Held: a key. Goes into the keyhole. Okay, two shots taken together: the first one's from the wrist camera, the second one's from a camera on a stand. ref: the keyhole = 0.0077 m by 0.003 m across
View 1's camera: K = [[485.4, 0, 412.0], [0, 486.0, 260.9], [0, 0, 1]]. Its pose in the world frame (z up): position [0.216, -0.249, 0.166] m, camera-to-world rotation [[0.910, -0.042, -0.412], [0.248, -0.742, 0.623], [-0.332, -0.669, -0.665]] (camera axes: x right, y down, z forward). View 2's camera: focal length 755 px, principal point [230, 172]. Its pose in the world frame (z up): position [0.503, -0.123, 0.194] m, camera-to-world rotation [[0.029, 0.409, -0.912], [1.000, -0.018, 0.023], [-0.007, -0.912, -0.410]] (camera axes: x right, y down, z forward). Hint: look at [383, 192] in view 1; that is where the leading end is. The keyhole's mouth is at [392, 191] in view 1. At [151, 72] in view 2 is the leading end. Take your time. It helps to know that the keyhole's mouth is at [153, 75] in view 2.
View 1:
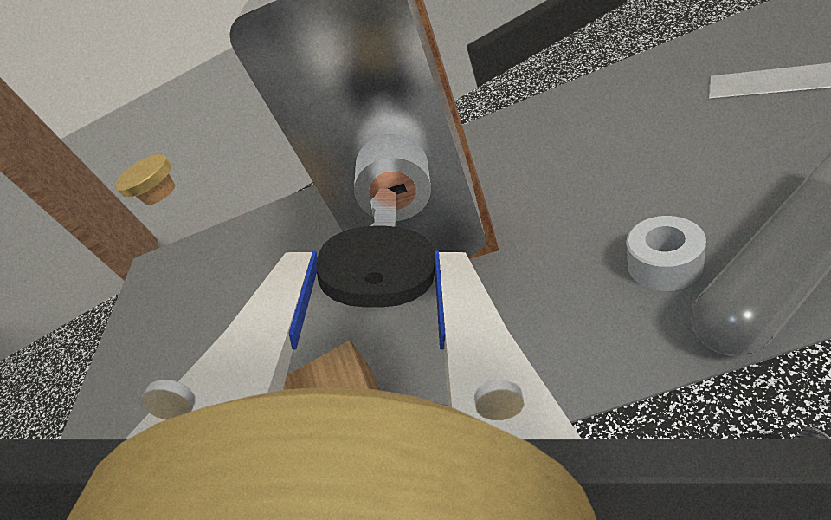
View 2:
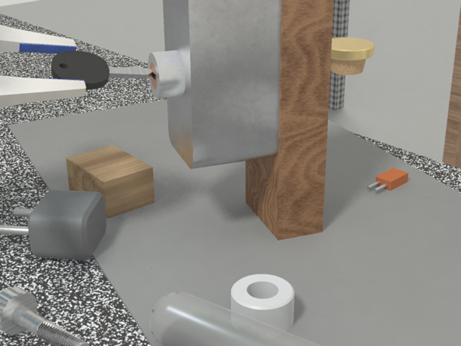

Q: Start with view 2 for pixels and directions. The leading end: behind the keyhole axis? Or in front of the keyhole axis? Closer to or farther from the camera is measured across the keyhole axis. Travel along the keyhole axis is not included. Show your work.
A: View 2: leading end at [151, 72], keyhole at [153, 75]
View 1: leading end at [383, 192], keyhole at [392, 191]
Let g be the gap along the axis, d the offset away from view 2's camera, and s the offset downward in view 2
s ≈ -1.5 mm
In view 2 it looks 0.8 mm out along the axis: 0.97 g + 0.23 d = 0.8
In view 1 it looks -2.5 mm across the axis (right is positive): -0.8 d + 0.6 s = -2.5
Solving: g = 0.4 mm, d = 2.0 mm
Answer: Behind

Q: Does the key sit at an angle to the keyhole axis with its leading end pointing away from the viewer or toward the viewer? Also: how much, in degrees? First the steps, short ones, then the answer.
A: If it were straight, the key would be seen about 77° from end-on
It's seen about 75° from end-on
Its back end leans 77 - 75 = 2° toward the viewer, so its leading end points away from the viewer
Answer: Away, 2°

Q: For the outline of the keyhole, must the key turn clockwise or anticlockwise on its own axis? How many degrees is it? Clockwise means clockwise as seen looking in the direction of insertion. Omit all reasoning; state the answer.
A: Anticlockwise, 20°

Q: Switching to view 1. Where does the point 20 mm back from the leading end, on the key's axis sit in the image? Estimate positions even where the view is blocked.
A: [379, 230]

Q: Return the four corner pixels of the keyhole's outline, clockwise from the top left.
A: [378, 191], [403, 183], [407, 191], [381, 199]

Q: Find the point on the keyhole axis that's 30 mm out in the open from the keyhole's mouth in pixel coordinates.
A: [395, 265]

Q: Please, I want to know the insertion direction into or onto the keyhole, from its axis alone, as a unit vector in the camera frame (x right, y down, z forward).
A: [-0.05, -0.69, 0.72]

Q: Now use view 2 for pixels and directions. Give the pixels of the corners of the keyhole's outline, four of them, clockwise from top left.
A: [151, 70], [155, 74], [155, 80], [151, 76]

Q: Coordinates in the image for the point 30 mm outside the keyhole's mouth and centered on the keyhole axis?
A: [90, 82]

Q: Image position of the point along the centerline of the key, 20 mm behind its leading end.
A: [110, 71]

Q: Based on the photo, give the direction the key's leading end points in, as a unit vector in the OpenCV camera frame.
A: [0.93, -0.01, 0.37]

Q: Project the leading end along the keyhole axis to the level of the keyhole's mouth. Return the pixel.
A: [152, 72]

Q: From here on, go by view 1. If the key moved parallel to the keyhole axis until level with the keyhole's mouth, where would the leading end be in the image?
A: [383, 191]
